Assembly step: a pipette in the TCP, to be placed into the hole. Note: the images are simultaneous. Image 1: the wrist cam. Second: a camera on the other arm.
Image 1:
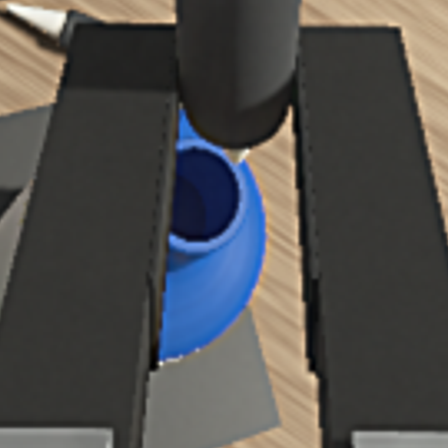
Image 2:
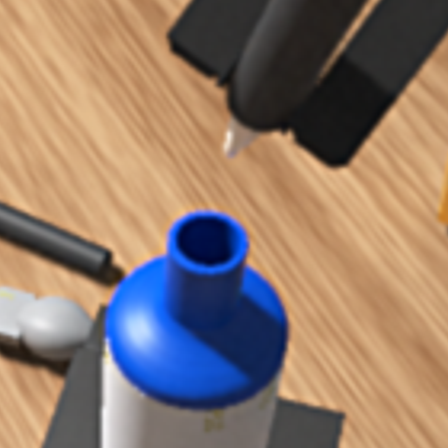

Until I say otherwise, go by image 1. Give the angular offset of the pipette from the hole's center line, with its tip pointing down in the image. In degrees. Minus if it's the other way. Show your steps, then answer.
Tip at [235, 156]
30 mm back along its center line: [237, 56]
If it were straight, that would be at [317, 96]
The difference has a component of 37.1 px up in the image
At about 9.41 px/mm, that's 37.1 / 9.41 = 3.9 mm
Its tail end leans asin(3.9 / 30) = 7° that way, so its tip points down in the image
Answer: 7

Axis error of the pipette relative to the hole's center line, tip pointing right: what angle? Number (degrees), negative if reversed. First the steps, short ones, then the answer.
Tip at [235, 156]
30 mm back along its center line: [237, 56]
If it were straight, that would be at [317, 96]
The difference has a component of 75.6 px left
At about 8.99 px/mm, that's 75.6 / 8.99 = 8.4 mm
Its tail end leans asin(8.4 / 30) = 16° that way, so its tip points right
Answer: 16

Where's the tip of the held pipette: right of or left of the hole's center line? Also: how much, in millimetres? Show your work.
Tip at [235, 156], hole at [196, 193]
Gap along the axis ≈ 26.1 mm
Pushed straight in, it lands at [183, 195]
Its miss has a component of 13.2 px left
Scale that way ≈ 6.79 px/mm
Offset = 13.2 / 6.79 = 1.9 mm
Answer: Left, 1.9 mm
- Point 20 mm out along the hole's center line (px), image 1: [236, 165]
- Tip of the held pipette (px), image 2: [230, 152]
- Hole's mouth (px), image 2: [208, 240]
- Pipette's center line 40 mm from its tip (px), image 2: [299, 33]
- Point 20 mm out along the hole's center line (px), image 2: [217, 172]
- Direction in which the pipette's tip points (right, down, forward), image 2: [-0.17, 0.36, 0.92]
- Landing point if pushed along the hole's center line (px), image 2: [217, 244]

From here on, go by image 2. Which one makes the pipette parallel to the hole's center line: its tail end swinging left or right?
Left

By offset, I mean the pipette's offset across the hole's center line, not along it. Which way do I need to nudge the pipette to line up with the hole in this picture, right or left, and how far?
Left, 1.9 mm

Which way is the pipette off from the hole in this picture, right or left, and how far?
Right, 1.9 mm
